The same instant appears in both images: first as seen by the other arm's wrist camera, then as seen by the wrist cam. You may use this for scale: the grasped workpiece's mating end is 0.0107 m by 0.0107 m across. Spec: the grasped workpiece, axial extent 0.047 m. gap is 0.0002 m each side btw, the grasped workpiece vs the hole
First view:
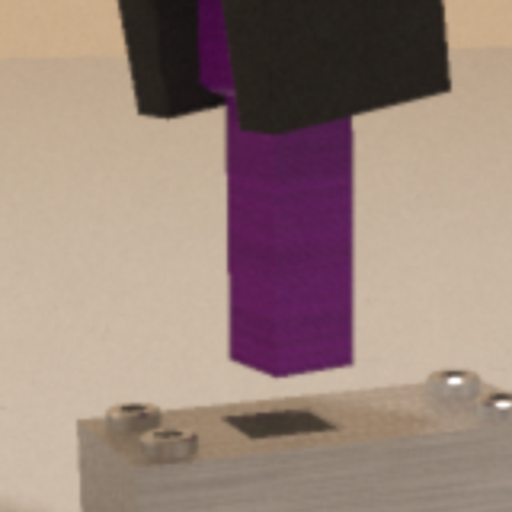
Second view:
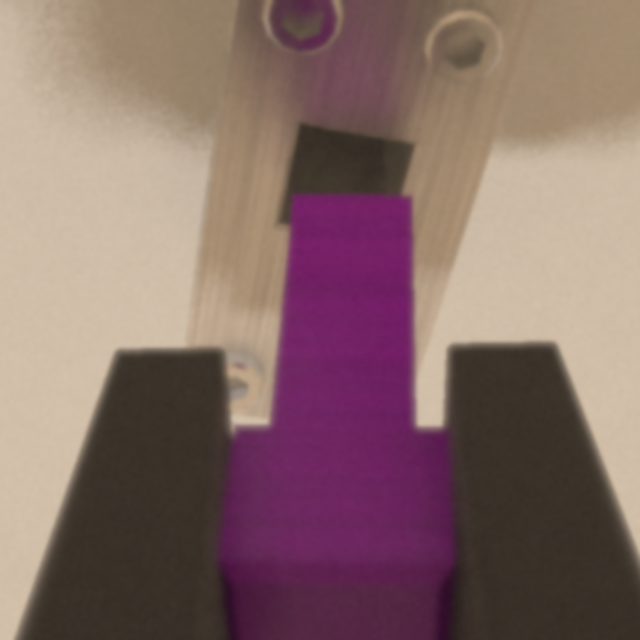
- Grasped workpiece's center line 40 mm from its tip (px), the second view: (339, 570)

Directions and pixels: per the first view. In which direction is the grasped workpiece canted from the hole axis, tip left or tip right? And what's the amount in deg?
Left, 1°

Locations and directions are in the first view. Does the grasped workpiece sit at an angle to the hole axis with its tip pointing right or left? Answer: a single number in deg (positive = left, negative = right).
+1
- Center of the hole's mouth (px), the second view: (345, 187)
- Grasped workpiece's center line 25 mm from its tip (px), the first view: (289, 154)

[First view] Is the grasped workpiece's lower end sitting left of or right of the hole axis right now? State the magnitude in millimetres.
Right, 1.1 mm

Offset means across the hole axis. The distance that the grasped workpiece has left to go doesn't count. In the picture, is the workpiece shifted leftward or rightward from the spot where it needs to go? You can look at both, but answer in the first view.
It's shifted rightward.

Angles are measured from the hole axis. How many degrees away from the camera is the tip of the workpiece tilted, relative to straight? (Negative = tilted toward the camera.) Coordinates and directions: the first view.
2°

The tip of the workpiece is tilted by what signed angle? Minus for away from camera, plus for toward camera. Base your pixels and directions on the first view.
-2°

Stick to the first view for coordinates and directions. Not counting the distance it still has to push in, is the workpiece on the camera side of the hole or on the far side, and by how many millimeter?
On the far side, 1.4 mm.

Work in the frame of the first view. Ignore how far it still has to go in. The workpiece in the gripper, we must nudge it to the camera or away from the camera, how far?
To the camera, 1.4 mm.
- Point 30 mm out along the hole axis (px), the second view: (349, 395)
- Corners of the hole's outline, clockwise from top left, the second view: (299, 125), (416, 147), (389, 245), (279, 226)
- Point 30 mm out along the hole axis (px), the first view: (276, 172)
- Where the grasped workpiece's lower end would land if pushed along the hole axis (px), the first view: (292, 419)
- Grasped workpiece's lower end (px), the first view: (291, 362)

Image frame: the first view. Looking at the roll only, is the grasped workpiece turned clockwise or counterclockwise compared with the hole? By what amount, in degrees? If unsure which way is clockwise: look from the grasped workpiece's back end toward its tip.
Counterclockwise, 12°
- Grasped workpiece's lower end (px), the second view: (353, 245)
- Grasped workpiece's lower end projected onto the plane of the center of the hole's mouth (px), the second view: (352, 203)
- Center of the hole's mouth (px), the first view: (282, 423)
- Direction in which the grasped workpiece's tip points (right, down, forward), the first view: [0.01, 0.97, 0.25]

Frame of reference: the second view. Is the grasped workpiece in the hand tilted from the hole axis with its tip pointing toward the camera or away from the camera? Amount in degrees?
0°

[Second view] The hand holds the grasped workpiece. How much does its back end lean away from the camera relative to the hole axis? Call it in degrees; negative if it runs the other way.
0
